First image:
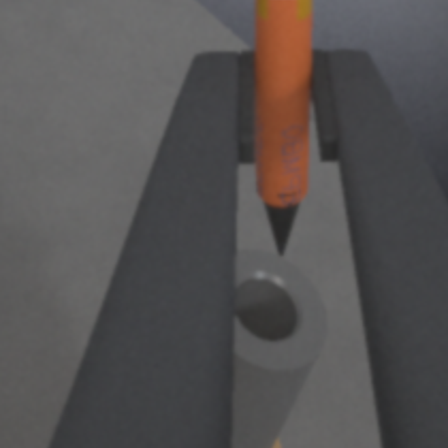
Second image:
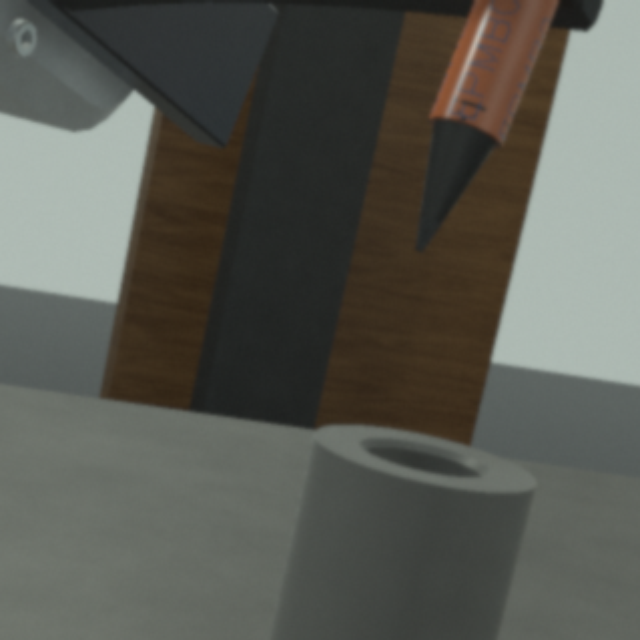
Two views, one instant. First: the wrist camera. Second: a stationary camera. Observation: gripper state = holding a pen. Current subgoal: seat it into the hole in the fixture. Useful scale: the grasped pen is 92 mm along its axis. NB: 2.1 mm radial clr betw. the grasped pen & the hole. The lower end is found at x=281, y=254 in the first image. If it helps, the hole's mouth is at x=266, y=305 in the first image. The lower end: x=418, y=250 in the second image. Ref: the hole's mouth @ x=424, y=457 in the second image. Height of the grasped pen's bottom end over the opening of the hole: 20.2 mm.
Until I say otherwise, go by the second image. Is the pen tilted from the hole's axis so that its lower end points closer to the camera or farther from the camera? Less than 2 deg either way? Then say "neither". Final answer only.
closer
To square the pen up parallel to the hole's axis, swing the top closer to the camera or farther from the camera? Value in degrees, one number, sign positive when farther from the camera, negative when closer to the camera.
-17
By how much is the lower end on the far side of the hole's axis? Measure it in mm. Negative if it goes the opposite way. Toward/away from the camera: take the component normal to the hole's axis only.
+7.6
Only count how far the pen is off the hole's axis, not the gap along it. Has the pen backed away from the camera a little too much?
Yes
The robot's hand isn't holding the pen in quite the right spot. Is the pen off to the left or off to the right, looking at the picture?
It's off to the left.
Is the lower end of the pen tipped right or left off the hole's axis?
left
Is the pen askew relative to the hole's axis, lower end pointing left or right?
left
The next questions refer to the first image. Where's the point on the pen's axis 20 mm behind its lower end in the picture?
x=282, y=152
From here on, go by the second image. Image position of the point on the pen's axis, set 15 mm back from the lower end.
x=469, y=120
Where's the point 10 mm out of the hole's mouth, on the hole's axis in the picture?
x=446, y=365
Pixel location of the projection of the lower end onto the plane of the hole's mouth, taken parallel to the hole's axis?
x=377, y=432
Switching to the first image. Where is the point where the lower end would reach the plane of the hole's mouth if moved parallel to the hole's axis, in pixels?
x=241, y=341
